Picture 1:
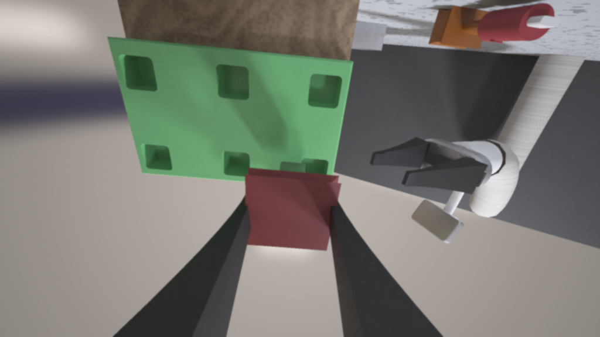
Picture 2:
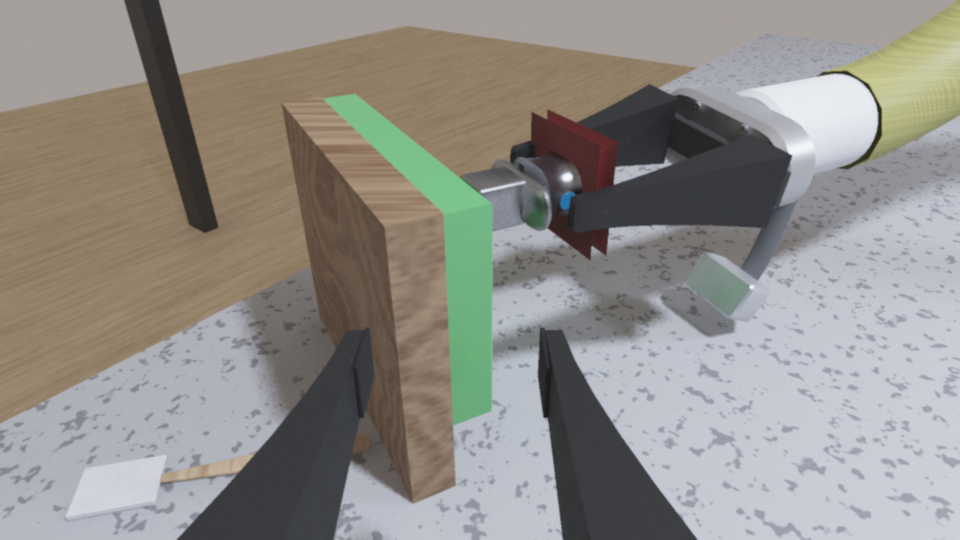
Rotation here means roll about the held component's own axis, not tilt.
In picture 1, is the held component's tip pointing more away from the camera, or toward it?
Away

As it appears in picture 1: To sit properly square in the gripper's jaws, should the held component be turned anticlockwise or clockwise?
Anticlockwise
